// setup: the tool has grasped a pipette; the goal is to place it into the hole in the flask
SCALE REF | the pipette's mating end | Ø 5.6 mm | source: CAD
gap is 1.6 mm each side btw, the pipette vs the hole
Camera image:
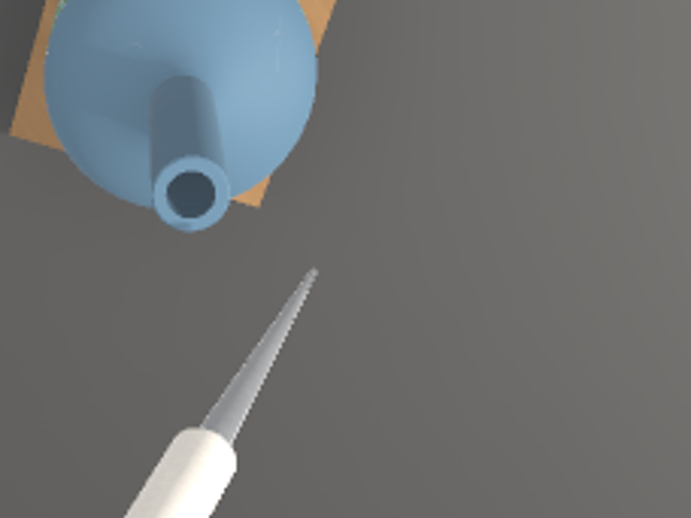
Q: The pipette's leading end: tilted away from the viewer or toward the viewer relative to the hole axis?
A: Toward
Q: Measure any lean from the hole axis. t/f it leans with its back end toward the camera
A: false
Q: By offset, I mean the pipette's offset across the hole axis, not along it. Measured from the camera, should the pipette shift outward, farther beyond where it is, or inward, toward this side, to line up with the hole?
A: Inward
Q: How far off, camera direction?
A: 13.2 mm too far from the camera.
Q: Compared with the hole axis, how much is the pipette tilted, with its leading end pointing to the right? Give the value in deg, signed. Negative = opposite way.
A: 23
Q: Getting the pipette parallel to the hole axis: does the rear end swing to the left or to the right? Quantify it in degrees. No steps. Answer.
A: 23° right
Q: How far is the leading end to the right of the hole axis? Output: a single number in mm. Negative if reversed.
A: 18.0
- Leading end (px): (314, 270)
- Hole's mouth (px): (190, 194)
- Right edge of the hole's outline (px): (215, 189)
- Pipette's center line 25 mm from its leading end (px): (268, 347)
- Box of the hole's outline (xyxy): [165, 171, 215, 218]
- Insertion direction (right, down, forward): [0.06, -0.48, 0.88]
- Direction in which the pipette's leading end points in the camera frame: [0.42, -0.57, 0.71]
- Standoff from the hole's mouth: 13.4 mm
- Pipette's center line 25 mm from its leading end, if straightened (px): (331, 331)
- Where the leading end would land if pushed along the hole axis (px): (306, 241)
